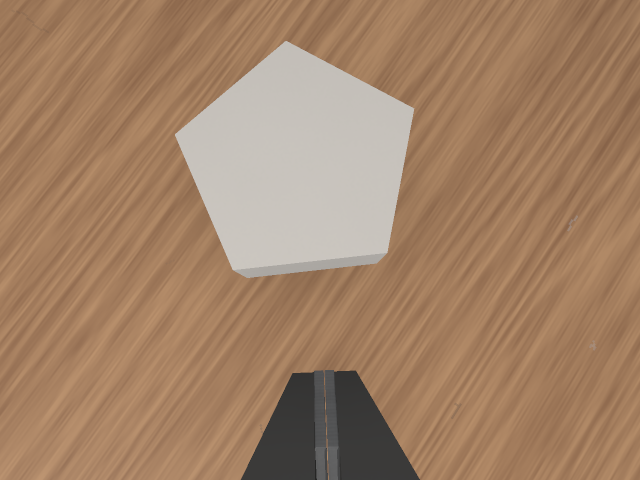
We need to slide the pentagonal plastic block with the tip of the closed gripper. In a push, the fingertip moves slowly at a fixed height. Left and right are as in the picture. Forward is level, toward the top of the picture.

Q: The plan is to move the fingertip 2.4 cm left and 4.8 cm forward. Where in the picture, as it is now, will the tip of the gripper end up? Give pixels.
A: [236, 204]

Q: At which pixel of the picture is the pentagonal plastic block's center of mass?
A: [300, 172]

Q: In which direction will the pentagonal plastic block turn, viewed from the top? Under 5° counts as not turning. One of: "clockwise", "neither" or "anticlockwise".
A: clockwise
